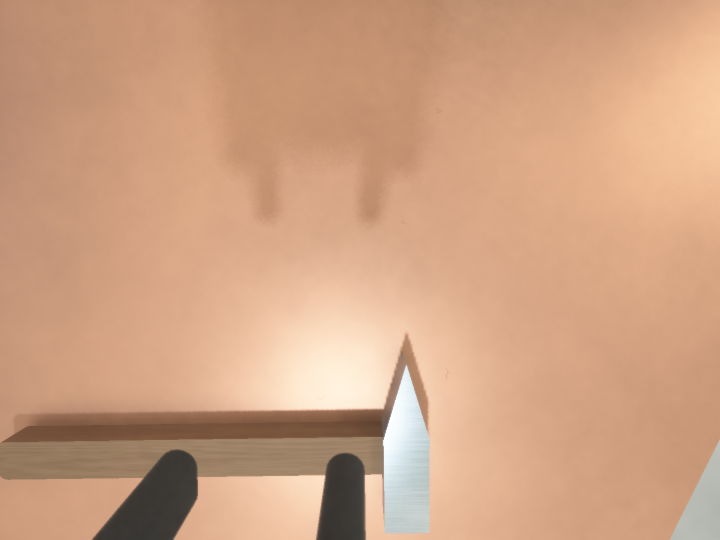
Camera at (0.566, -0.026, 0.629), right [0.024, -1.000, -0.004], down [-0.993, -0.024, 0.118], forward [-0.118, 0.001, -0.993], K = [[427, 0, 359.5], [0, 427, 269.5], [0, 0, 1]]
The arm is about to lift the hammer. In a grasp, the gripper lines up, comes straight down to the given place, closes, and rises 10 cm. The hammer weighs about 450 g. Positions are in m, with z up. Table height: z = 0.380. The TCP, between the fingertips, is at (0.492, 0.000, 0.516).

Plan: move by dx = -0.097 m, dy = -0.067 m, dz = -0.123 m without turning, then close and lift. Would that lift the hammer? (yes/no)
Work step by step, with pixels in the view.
Open fingertips: (391, 509) and (452, 510)
Their height above the table: 0.012 m
Way in: a finger hits the hammer at (384, 510).
Answer: no
